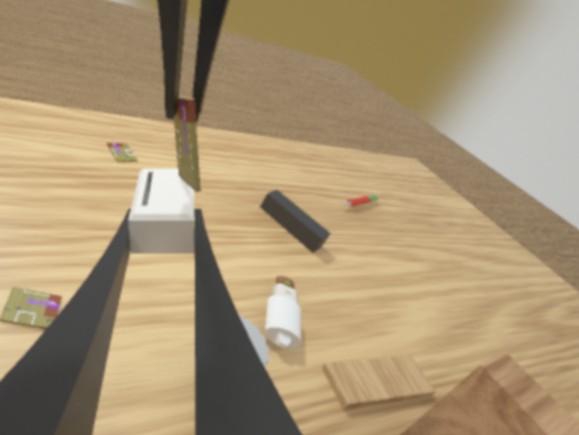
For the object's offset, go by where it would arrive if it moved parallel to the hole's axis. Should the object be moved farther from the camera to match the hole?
Yes
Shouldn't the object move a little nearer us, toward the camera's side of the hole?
No
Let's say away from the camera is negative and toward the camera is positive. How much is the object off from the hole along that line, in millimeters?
+4.5 mm
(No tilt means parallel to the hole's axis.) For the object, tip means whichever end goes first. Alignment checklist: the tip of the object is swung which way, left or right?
right
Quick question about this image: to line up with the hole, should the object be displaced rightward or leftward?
It should be displaced leftward.
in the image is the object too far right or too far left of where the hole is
too far right
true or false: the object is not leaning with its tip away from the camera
true
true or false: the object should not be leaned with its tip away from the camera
false
